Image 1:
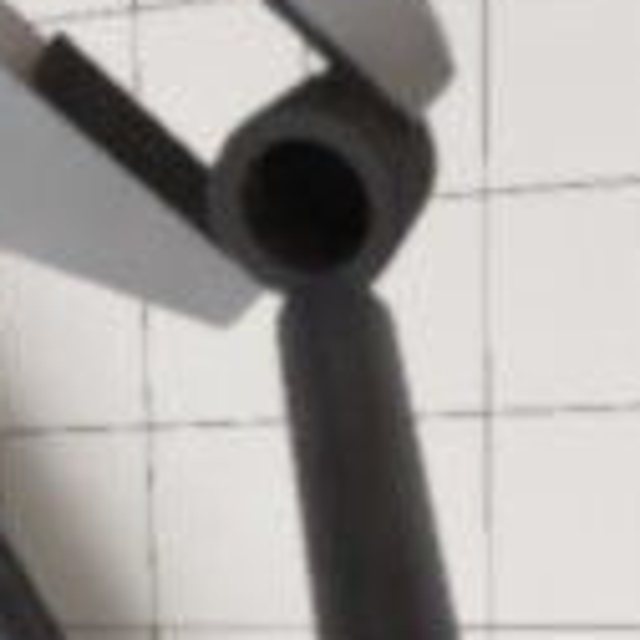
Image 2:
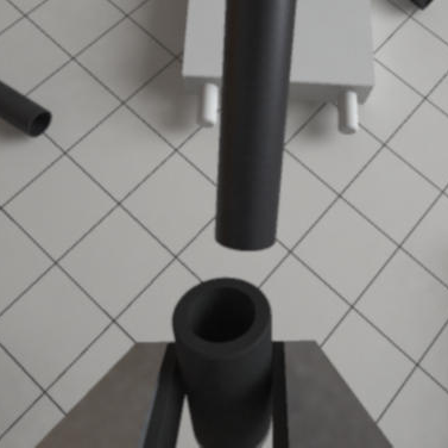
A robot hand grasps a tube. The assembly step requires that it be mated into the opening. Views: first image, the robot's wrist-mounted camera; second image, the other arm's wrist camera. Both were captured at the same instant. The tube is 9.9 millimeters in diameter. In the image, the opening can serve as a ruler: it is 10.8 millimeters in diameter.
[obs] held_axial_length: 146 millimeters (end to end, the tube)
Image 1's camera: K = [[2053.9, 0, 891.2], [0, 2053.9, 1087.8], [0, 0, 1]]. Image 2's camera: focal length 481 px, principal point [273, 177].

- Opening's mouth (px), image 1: [306, 207]
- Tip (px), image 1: [336, 332]
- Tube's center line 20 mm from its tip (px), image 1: [359, 466]
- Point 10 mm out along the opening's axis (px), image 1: [287, 226]
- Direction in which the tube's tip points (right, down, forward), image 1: [-0.26, -0.74, 0.62]
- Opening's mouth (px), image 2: [221, 313]
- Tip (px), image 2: [245, 238]
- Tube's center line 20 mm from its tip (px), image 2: [253, 113]
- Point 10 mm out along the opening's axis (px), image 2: [217, 269]
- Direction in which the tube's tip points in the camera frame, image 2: [-0.08, 0.95, 0.29]
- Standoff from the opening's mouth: 8.9 mm
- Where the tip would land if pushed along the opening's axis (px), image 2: [247, 275]
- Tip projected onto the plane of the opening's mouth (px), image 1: [349, 310]
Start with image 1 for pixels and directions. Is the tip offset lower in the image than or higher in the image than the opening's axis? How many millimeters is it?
8.2 mm lower
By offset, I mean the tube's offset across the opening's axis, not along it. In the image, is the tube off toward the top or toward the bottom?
Bottom
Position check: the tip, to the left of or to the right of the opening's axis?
Right
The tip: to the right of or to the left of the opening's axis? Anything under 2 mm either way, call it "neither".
Right
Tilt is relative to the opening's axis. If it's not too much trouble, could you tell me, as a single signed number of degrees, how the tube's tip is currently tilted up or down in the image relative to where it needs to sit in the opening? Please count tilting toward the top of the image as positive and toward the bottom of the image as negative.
+18°
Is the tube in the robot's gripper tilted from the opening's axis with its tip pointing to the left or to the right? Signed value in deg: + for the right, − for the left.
-10
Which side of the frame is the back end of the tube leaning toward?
Right
